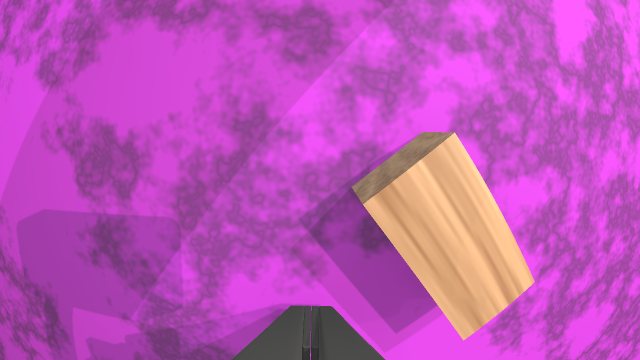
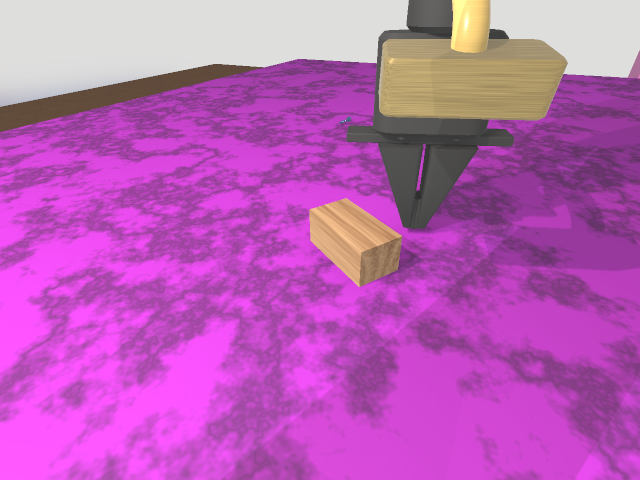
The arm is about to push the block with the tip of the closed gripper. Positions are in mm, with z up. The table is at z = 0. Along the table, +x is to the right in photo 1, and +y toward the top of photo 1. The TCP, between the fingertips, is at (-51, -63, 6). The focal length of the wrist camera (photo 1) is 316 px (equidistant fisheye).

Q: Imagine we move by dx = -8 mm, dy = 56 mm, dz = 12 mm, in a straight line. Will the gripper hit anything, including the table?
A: No.

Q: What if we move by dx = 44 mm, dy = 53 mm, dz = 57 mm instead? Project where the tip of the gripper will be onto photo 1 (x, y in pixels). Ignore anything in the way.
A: (542, 232)

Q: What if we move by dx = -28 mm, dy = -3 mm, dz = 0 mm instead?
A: (240, 324)
